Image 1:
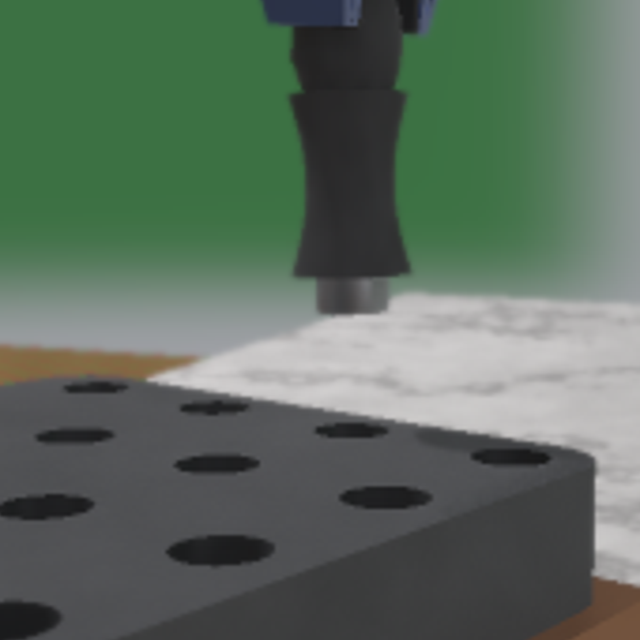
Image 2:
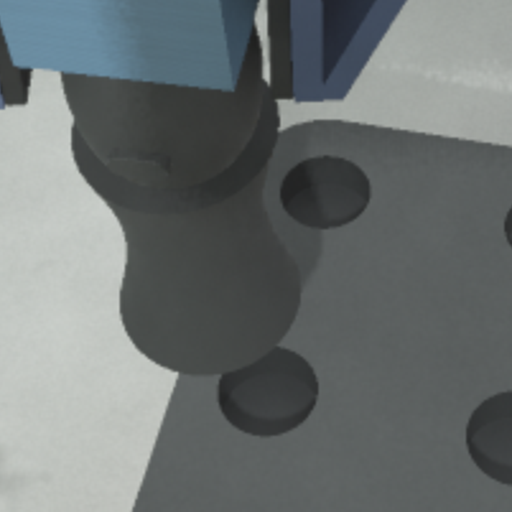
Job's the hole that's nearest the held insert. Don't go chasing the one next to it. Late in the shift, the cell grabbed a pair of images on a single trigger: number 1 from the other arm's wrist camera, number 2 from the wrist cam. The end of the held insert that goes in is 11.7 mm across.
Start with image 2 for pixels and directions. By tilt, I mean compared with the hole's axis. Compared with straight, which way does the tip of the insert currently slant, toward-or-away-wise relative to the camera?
Away from the camera
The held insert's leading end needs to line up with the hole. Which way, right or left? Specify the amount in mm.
4.7 mm right
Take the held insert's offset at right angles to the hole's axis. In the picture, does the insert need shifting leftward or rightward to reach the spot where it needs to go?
It needs shifting rightward.
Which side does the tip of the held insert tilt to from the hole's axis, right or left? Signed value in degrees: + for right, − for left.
1
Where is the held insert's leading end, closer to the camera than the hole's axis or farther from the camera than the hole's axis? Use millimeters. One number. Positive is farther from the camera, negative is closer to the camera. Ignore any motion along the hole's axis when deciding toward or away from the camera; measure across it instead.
-1.4
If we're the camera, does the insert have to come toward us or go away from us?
away from us
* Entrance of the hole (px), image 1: (351, 430)
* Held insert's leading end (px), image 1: (353, 312)
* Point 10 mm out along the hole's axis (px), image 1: (352, 367)
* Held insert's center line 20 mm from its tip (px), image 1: (350, 188)
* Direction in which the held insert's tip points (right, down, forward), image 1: [0.02, 1.00, -0.01]
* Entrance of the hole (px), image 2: (267, 390)
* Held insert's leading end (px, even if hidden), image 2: (216, 321)
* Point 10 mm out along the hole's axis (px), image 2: (261, 344)
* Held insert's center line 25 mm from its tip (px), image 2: (188, 190)
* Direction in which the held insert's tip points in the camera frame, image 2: [0.06, 0.68, 0.73]
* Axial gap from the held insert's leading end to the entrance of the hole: 18.2 mm
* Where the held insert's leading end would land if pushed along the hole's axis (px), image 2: (230, 407)
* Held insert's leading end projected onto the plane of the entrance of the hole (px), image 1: (351, 424)
